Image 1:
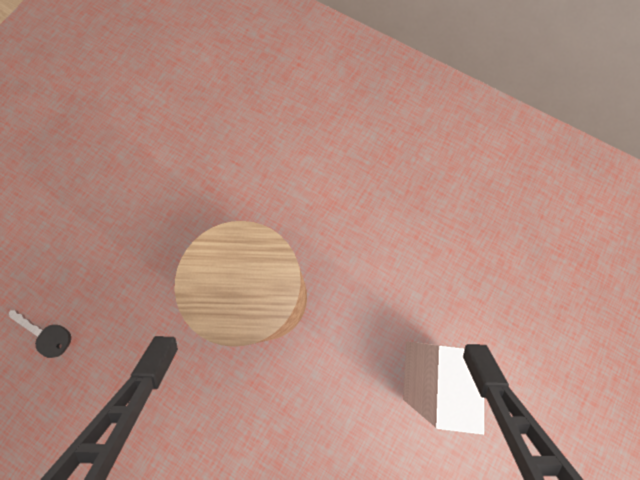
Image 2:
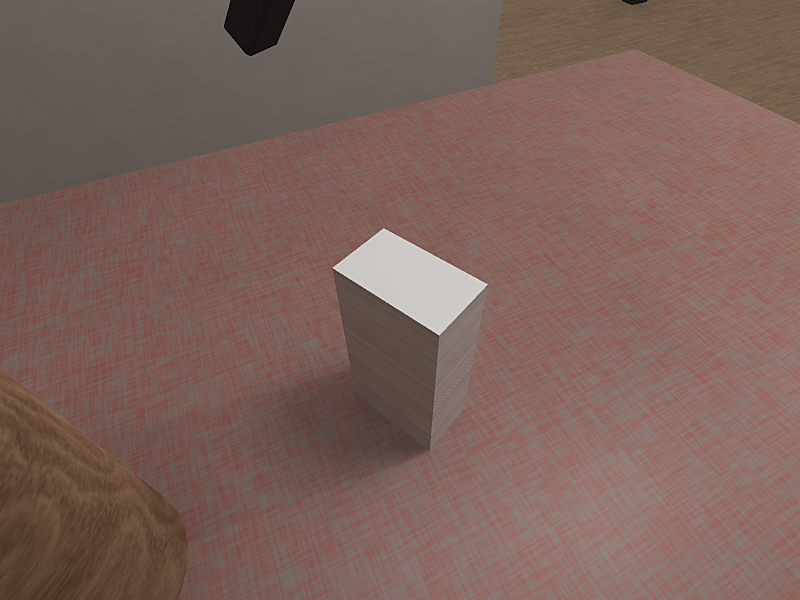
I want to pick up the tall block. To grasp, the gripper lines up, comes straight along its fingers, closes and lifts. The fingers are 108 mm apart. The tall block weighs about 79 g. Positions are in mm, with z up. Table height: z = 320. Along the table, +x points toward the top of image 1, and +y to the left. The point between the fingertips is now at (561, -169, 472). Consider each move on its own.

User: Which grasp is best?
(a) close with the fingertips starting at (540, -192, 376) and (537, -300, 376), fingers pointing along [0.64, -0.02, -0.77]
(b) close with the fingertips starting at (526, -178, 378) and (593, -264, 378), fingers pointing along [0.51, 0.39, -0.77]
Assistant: (a)

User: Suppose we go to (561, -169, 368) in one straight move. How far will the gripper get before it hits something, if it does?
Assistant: About 49 mm

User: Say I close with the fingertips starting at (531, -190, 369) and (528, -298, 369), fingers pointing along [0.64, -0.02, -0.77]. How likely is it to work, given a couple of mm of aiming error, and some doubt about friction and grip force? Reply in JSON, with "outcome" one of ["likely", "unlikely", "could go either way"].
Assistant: {"outcome": "likely"}

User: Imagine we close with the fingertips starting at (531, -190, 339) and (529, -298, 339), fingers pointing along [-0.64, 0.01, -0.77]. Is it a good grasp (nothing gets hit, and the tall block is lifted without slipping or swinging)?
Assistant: Yes

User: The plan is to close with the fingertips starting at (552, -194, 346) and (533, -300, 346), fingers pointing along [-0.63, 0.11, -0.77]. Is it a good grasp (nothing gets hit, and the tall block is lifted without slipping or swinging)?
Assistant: Yes.

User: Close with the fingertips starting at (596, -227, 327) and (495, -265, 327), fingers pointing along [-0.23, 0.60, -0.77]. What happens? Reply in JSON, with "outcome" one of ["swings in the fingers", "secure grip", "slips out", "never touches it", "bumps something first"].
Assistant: {"outcome": "slips out"}
